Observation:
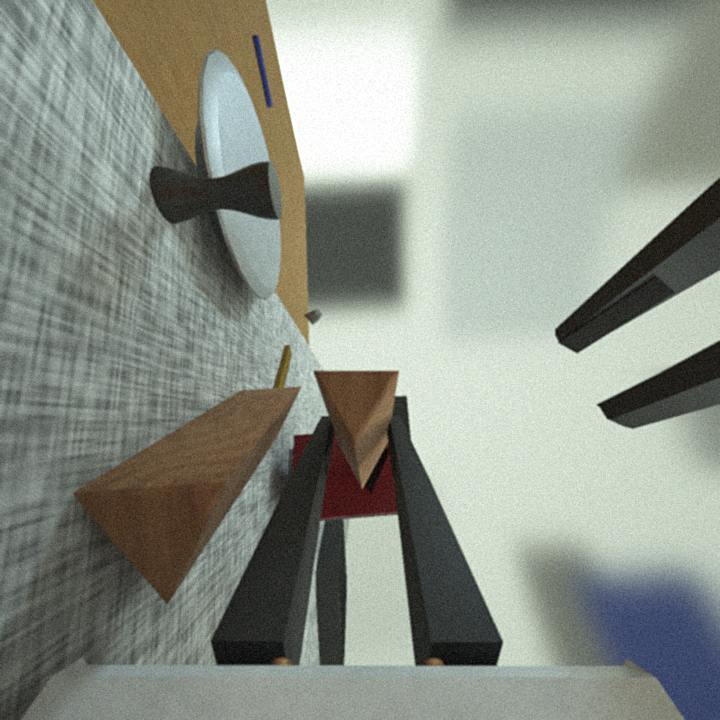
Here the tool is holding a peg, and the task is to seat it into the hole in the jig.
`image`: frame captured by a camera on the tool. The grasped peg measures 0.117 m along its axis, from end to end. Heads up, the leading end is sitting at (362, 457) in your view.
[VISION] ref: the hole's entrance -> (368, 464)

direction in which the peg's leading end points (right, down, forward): [0.02, 0.51, 0.86]

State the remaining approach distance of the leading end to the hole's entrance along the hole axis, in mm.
Unclear when looking along the axis: roughly 0 to 21 mm. A side view would settle it.
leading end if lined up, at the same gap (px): (369, 460)
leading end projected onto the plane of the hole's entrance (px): (362, 461)

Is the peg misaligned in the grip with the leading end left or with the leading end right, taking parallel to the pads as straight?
right

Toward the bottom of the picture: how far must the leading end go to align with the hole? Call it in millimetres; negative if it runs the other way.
2.1

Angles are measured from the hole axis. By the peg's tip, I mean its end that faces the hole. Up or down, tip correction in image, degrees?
Up 3°

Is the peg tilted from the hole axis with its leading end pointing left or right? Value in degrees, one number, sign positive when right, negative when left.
1

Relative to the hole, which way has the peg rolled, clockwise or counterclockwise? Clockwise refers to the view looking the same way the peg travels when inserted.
clockwise
